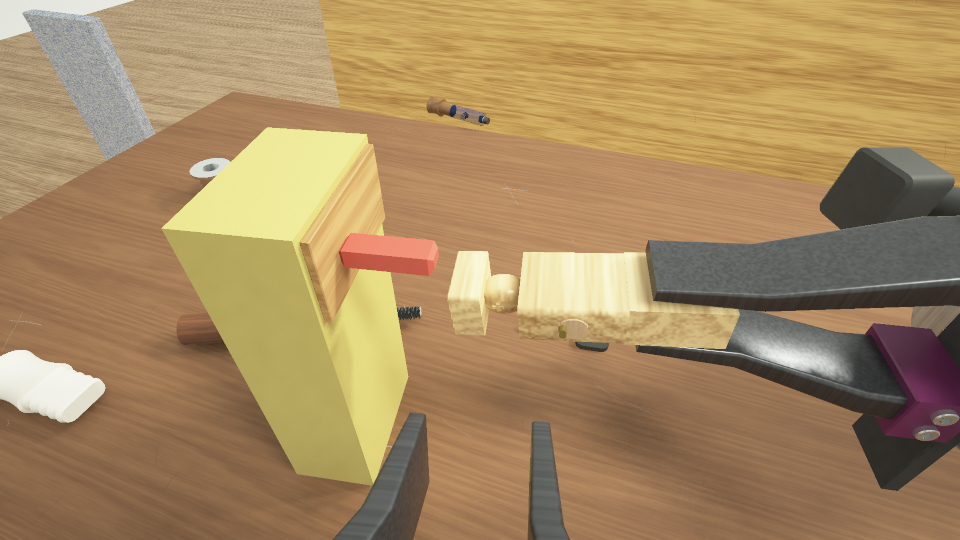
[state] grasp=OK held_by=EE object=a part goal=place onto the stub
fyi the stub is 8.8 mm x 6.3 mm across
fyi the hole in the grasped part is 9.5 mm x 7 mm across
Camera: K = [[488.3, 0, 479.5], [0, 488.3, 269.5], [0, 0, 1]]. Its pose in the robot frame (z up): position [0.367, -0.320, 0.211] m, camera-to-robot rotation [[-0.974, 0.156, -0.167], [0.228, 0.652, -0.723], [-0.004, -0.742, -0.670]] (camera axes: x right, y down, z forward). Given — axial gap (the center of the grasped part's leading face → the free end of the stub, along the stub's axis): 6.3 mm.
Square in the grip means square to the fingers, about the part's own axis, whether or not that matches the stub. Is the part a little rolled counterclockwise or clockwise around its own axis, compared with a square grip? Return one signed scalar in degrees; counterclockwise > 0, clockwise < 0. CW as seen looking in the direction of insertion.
4

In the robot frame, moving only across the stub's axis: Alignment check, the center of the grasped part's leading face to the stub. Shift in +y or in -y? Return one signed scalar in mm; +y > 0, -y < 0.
-2.8

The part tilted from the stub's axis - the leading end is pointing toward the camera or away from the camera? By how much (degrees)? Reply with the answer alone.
3° away

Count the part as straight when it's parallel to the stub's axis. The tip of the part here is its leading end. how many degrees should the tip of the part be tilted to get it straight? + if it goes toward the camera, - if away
+3°

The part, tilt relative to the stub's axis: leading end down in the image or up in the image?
down

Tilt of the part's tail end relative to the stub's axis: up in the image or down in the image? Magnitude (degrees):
4° up

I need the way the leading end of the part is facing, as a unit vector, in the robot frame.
[0.93, -0.36, -0.09]

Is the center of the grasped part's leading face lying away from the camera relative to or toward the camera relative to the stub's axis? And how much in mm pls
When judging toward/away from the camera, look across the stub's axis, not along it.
4.7 mm away

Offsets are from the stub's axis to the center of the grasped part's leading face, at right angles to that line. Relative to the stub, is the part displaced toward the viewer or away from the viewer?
Away from the viewer

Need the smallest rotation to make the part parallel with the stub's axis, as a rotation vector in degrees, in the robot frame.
[-2, -5, -1]

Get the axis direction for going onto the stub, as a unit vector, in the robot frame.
[0.93, -0.37, 0.00]

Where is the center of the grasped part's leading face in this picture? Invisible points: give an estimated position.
(456, 292)

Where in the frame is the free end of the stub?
(436, 258)

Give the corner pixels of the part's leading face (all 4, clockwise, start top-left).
(458, 249), (465, 287), (455, 336), (446, 297)

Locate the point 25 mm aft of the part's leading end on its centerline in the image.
(540, 294)

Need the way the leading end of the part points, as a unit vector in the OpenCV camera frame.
[-0.99, -0.02, 0.17]

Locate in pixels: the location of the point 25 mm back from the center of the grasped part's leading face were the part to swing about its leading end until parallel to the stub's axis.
(540, 301)

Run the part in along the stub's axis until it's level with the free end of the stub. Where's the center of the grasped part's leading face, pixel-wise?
(436, 290)
